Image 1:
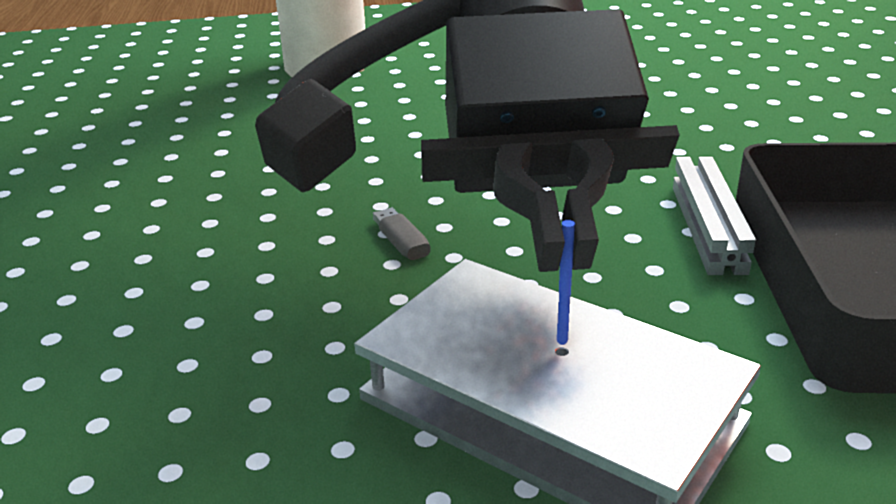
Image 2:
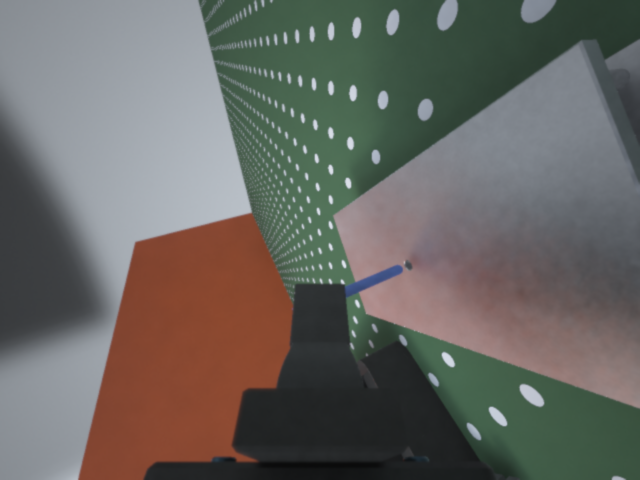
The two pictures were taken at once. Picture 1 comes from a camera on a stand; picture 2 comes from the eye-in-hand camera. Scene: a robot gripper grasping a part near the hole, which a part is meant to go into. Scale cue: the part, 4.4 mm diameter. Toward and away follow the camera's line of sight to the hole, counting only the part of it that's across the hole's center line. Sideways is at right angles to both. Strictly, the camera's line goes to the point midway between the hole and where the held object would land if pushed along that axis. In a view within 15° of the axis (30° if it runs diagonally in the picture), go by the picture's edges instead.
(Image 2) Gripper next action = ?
It's lined up and straight, so slide it straight in.
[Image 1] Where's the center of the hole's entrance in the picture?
[561, 351]
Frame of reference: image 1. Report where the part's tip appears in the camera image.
[562, 343]
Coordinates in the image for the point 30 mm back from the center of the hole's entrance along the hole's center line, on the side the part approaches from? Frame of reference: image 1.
[565, 285]
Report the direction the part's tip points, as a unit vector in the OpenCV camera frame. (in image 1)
[0.03, 0.86, 0.51]
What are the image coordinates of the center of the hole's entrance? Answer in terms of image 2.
[408, 265]
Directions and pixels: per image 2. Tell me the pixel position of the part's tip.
[401, 267]
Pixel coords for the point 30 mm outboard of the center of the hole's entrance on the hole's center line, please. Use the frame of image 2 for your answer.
[351, 288]
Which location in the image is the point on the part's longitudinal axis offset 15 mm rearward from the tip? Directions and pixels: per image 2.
[374, 279]
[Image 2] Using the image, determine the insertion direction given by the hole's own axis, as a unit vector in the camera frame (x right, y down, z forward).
[0.91, -0.29, 0.31]
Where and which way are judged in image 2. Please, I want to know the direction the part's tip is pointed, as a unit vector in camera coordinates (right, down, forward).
[0.90, -0.30, 0.32]
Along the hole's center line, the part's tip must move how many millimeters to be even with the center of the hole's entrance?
4 mm
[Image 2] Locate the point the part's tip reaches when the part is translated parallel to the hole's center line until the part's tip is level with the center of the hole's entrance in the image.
[408, 265]
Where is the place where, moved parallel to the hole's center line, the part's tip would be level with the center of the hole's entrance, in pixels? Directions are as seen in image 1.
[561, 351]
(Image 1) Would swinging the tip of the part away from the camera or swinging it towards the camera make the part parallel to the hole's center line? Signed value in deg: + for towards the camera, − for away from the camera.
-1
